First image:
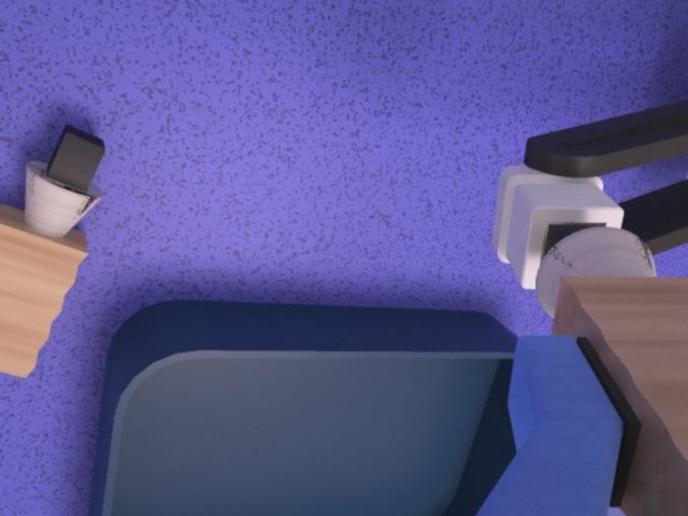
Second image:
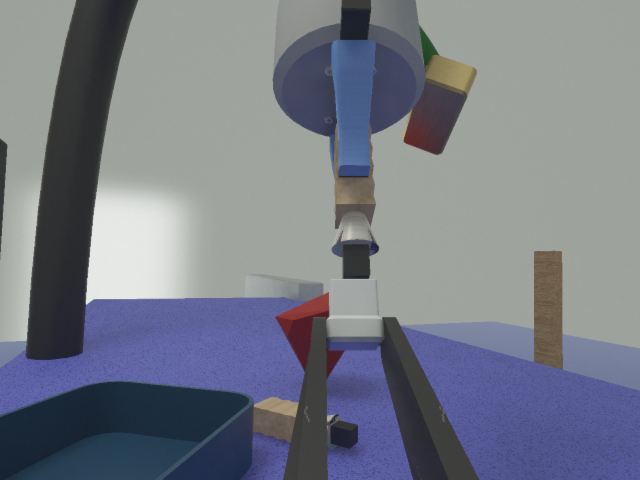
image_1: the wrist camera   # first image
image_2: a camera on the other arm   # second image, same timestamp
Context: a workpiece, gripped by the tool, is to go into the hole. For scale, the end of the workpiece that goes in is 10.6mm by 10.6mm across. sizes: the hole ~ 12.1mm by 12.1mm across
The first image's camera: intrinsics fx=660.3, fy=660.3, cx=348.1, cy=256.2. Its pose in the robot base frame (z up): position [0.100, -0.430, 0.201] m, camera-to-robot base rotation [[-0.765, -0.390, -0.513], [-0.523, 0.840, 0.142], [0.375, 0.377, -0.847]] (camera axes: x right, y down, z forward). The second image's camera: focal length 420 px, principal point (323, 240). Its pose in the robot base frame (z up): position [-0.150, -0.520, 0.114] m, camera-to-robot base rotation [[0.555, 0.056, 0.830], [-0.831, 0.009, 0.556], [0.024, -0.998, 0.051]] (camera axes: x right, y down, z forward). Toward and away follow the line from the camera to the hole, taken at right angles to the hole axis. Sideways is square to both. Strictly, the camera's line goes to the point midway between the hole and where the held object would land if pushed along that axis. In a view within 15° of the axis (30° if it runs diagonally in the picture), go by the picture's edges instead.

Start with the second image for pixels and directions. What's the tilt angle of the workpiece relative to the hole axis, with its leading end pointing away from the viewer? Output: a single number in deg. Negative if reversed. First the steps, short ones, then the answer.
Leading end at (356, 279)
30 mm back along its center line: (354, 214)
If it were straight, that would be at (354, 214)
The difference has a component of 0.0 px toward the viewer
At about 1.06 px/mm, that's 0.0 / 1.06 = 0.0 mm
Its rear end leans asin(0.0 / 30) = 0° that way
=> 0
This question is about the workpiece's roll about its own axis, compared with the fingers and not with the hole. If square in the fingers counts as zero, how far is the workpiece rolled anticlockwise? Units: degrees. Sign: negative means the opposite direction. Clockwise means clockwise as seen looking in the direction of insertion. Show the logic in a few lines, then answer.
Across its leading end, its midline runs from (343, 279) to (368, 279)
Square in the fingers, that would run from (343, 279) to (368, 279)
So it's rolled about 0°
=> 0
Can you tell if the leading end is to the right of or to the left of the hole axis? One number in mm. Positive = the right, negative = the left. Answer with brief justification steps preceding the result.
Leading end at (356, 279), hole at (352, 286)
Gap along the axis ≈ 3.3 mm
Pushed straight in, it lands at (356, 287)
Its miss has a component of 4.4 px to the right
Scale that way ≈ 2.48 px/mm
Offset = 4.4 / 2.48 = 1.8 mm
=> +1.8
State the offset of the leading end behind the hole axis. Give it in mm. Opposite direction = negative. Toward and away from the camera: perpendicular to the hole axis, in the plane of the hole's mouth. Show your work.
The second image: leading end at (356, 279), hole at (352, 286)
The first image: leading end at (570, 248), hole at (571, 250)
Let g be the gap along the axis, d the offset away from the second image's camera, and s the offset to the right in the second image
s ≈ 1.8 mm
In the second image it looks 2.6 mm out along the axis: 0.95 g - 0.31 d = 2.6
In the first image it looks 0.1 mm across the axis (right is positive): -0.7 d + 0.71 s = 0.1
Solving: g = 3.3 mm, d = 1.7 mm
=> +1.7
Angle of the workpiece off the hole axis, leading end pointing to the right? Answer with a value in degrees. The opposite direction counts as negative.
0
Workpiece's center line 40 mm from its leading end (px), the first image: (660, 364)
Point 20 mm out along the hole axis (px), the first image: (608, 297)
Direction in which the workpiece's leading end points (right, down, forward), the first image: [-0.01, -0.42, 0.91]
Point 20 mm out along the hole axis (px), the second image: (350, 240)
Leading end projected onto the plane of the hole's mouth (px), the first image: (565, 241)
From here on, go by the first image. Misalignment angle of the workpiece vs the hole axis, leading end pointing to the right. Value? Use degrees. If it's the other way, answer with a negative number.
0
